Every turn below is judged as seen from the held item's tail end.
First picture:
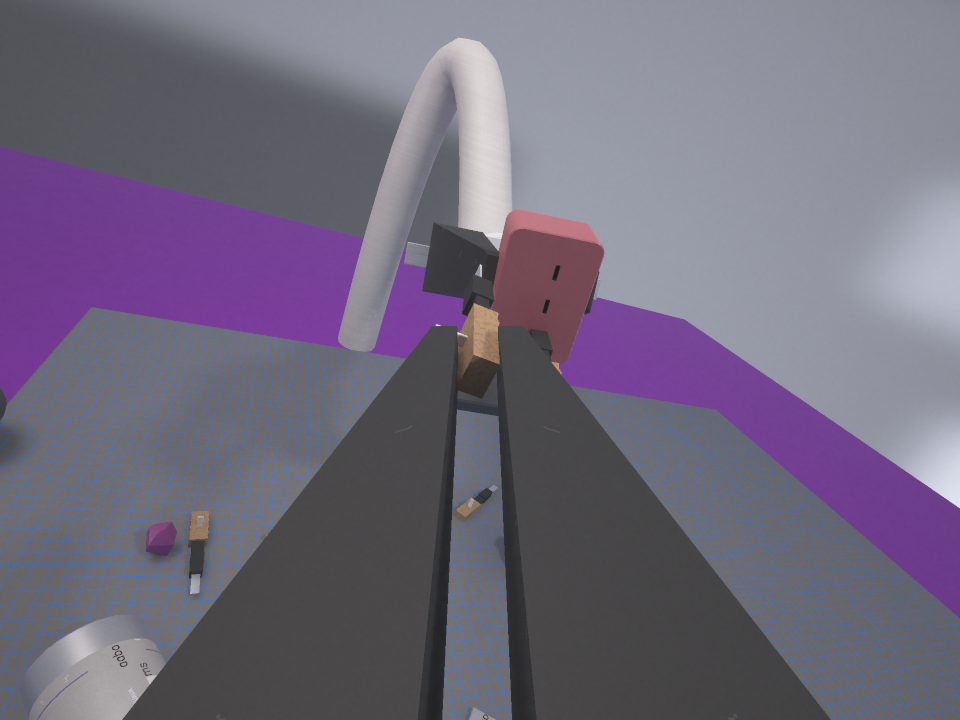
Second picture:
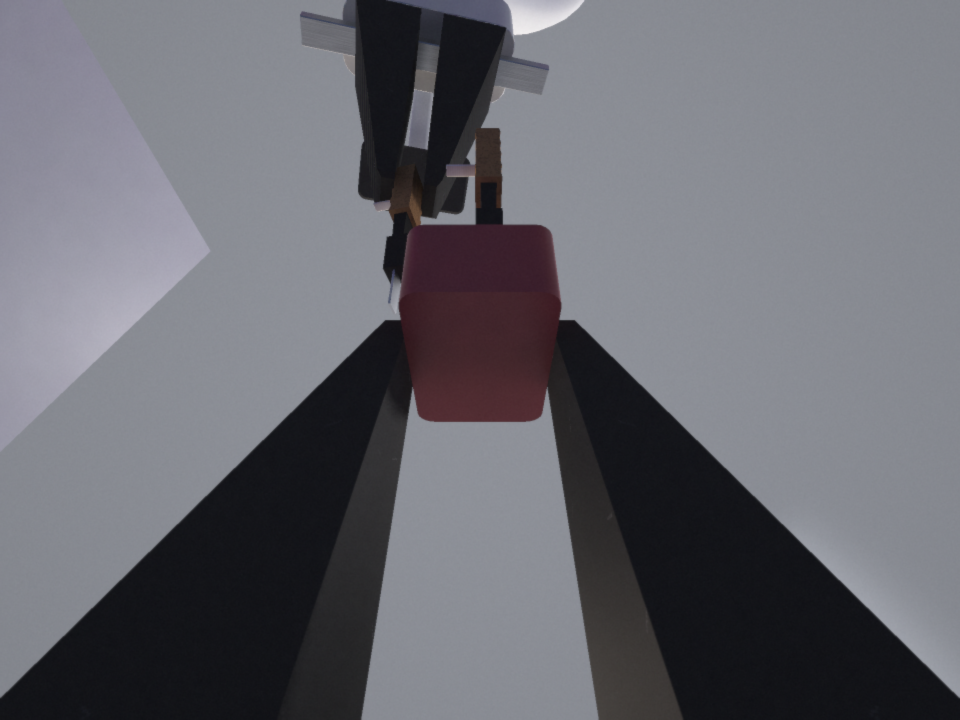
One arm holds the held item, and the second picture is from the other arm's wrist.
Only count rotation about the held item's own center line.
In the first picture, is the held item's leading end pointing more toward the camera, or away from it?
Away
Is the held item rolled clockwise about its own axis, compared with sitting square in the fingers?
Yes
